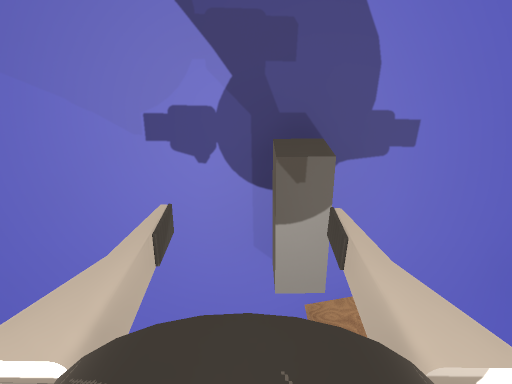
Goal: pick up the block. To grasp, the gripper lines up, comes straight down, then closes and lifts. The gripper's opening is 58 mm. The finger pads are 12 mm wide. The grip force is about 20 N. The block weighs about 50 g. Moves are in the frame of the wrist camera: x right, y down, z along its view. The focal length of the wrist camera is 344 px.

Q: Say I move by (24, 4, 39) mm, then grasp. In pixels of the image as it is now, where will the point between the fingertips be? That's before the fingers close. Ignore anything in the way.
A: (301, 220)

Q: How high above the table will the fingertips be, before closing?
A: 21 mm

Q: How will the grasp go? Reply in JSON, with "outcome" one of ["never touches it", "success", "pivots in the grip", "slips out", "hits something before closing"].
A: {"outcome": "success"}

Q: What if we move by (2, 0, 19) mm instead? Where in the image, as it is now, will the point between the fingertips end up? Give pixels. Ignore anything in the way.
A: (256, 216)

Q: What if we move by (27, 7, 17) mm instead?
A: (315, 232)
